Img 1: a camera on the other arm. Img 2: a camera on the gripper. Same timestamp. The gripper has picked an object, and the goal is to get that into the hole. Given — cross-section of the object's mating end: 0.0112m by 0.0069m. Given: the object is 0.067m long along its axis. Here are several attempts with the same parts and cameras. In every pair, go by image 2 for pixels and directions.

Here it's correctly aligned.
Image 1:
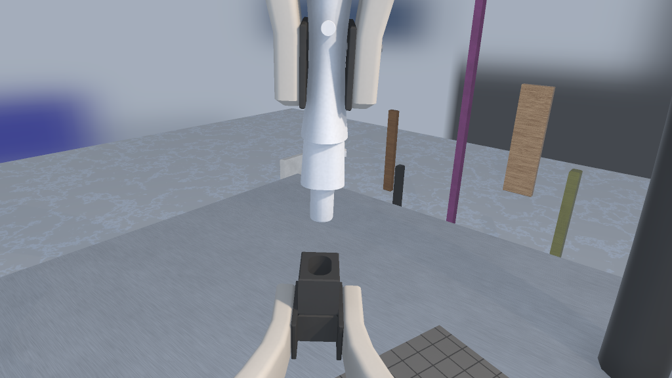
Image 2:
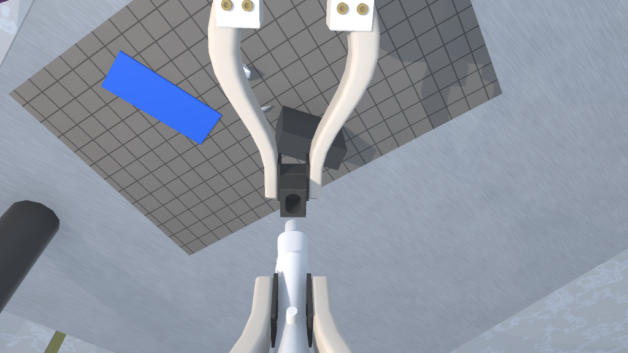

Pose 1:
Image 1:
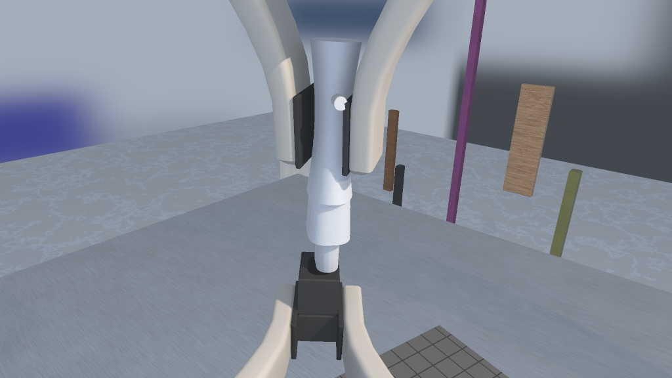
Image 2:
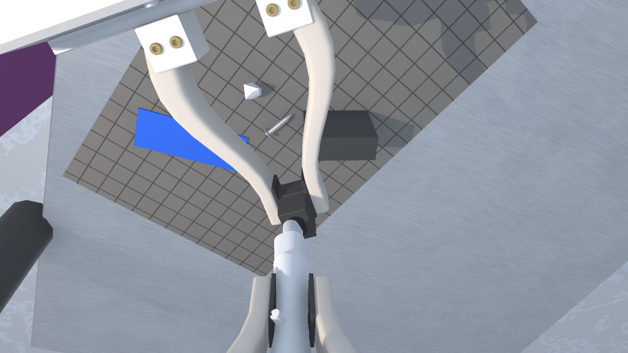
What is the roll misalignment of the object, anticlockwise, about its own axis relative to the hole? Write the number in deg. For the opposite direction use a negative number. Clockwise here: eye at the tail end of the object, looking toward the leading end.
8
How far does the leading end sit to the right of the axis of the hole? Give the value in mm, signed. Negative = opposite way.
-1.9
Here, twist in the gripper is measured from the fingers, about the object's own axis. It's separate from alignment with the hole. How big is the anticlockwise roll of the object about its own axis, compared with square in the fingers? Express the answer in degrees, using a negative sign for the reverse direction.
27
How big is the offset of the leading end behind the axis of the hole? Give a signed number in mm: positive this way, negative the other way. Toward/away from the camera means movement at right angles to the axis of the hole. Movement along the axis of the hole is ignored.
0.5
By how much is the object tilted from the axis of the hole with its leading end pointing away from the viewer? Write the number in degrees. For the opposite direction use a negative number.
0
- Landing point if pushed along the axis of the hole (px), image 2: (293, 227)

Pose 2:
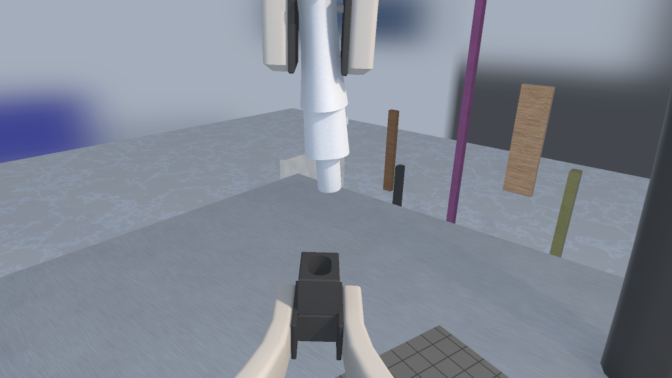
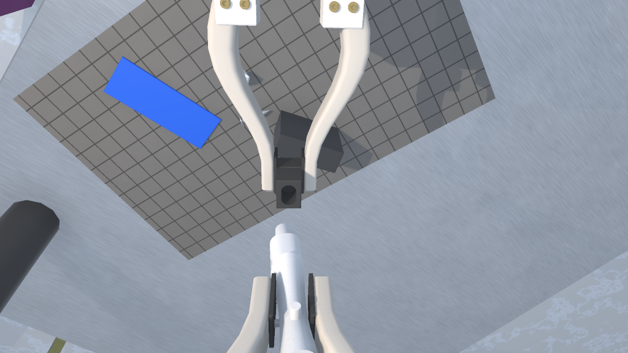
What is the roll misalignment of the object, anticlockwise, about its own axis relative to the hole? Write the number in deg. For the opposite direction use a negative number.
0
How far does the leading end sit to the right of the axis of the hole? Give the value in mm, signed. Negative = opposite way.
-2.1
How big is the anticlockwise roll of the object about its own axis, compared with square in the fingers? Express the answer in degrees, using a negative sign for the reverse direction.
0
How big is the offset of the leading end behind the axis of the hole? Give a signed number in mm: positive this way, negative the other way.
2.2
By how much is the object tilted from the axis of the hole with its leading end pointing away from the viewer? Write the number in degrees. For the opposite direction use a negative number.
2
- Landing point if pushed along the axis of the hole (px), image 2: (284, 198)

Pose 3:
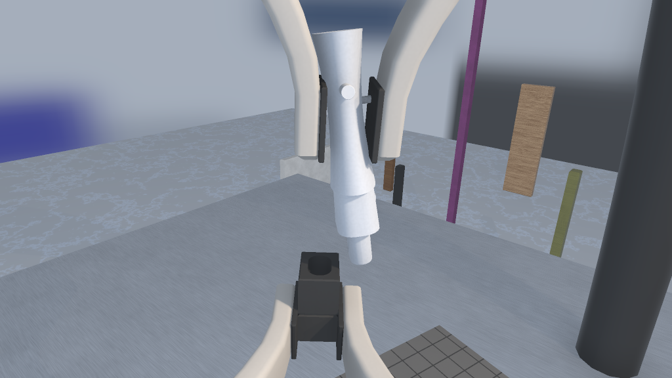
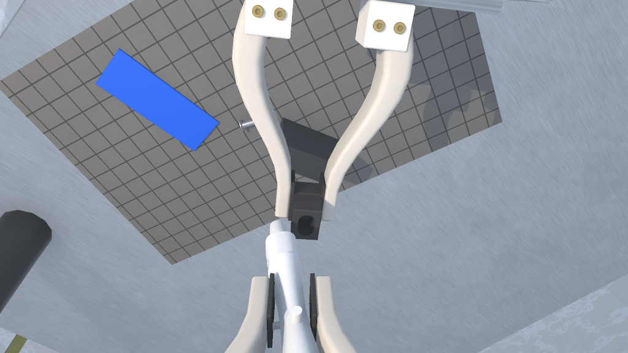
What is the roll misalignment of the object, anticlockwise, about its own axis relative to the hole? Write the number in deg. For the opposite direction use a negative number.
5
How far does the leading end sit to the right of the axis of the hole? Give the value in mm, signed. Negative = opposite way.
-12.7
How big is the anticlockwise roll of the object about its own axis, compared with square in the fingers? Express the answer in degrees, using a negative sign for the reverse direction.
0
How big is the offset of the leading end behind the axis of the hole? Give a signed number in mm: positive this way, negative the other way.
-0.8
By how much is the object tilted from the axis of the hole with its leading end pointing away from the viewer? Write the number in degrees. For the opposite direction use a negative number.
-1
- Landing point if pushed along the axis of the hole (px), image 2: (277, 224)
